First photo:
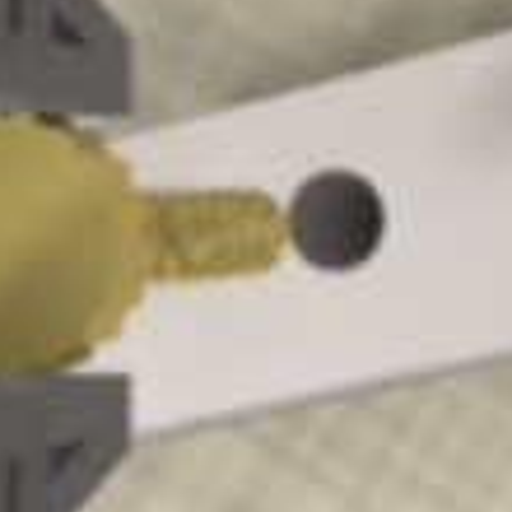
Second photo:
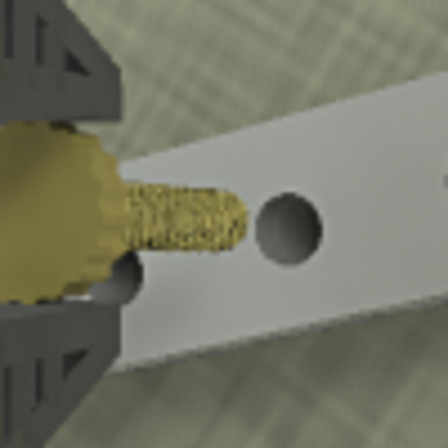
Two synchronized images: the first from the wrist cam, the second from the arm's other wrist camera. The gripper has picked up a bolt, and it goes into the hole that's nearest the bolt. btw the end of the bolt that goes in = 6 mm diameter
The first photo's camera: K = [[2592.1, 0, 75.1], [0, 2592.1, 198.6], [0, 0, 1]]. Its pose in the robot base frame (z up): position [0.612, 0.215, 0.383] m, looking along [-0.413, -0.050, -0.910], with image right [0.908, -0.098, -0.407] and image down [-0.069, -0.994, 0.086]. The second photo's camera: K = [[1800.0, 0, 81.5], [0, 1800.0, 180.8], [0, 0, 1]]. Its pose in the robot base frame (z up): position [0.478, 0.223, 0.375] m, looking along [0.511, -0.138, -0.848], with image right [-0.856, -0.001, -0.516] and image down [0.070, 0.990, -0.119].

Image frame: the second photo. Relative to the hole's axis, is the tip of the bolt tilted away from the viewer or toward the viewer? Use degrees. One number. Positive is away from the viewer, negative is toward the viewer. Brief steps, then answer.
If it were straight, the bolt would be seen about 25° from end-on
It's seen about 25° from end-on
Its back end leans 25 - 25 = 0°
So: 0
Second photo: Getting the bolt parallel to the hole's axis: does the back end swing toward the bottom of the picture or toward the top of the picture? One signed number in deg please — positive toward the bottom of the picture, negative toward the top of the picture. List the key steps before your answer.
Tip at (221, 220)
30 mm back along its center line: (59, 213)
If it were straight, that would be at (58, 221)
The difference has a component of 8.6 px toward the top of the picture
At about 12.67 px/mm, that's 8.6 / 12.67 = 0.7 mm
Its back end leans asin(0.7 / 30) = 1° that way, so its tip points toward the bottom of the picture
So: +1
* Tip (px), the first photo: (248, 232)
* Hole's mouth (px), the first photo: (335, 220)
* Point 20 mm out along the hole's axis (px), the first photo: (228, 217)
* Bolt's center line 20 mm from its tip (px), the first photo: (120, 238)
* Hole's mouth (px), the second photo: (288, 229)
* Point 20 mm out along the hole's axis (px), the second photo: (200, 231)
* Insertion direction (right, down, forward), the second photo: [0.50, 0.02, 0.87]
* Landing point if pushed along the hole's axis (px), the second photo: (290, 220)
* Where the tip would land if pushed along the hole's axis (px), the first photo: (332, 233)
